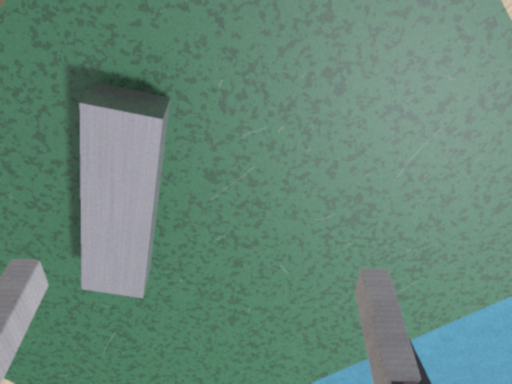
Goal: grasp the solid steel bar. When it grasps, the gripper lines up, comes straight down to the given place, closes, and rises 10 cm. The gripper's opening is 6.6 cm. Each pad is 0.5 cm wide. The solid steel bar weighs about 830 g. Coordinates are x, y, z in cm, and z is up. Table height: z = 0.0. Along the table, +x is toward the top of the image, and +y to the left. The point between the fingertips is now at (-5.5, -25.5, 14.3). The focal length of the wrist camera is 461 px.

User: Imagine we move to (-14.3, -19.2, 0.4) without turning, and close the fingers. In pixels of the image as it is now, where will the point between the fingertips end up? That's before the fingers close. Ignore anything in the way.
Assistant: (128, 197)

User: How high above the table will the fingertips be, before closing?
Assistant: 0.4 cm

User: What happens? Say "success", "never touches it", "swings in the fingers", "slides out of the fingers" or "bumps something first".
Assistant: success

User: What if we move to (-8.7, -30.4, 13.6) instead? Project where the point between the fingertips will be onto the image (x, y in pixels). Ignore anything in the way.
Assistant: (396, 340)

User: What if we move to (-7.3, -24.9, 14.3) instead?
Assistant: (181, 328)
